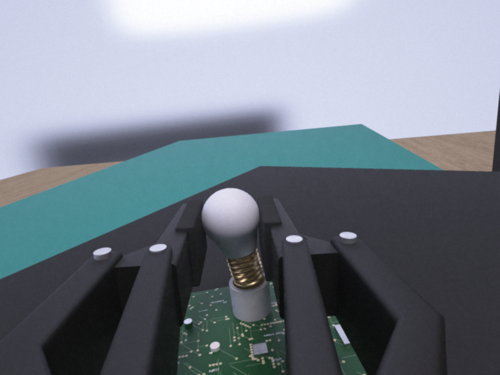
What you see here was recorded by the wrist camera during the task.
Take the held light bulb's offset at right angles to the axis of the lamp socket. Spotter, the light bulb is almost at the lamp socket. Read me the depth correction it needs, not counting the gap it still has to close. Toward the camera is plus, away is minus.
-4.1 mm

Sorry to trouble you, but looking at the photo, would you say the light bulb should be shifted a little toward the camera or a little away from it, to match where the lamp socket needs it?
away

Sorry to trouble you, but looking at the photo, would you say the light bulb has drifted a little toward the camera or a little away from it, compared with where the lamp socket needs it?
toward

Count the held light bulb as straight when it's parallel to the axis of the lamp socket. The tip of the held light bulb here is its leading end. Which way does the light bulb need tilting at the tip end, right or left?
Left
